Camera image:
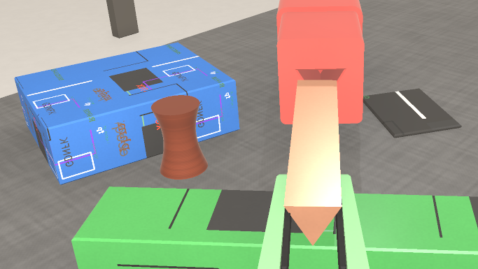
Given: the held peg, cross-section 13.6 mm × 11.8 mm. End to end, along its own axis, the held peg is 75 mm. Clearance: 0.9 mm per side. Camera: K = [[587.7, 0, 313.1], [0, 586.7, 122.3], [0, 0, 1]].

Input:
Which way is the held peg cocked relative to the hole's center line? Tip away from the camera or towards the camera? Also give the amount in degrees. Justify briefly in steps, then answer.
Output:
Tip at (317, 90)
50 mm back along its center line: (314, 165)
If it were straight, that would be at (318, 163)
The difference has a component of 1.9 px away from the camera
At about 3.12 px/mm, that's 1.9 / 3.12 = 0.6 mm
Its back end leans asin(0.6 / 50) = 1° that way, so its tip points towards the camera
So: 1° towards
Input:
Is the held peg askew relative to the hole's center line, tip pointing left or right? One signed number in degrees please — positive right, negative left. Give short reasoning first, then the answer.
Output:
Tip at (317, 90)
50 mm back along its center line: (314, 165)
If it were straight, that would be at (318, 163)
The difference has a component of 3.5 px left
At about 3.63 px/mm, that's 3.5 / 3.63 = 1.0 mm
Its back end leans asin(1.0 / 50) = 1° that way, so its tip points right
So: +1
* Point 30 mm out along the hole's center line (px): (322, 119)
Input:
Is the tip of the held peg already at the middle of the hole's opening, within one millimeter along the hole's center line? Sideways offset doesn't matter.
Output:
No
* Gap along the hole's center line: 8.6 mm
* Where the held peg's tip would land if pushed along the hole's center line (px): (316, 80)
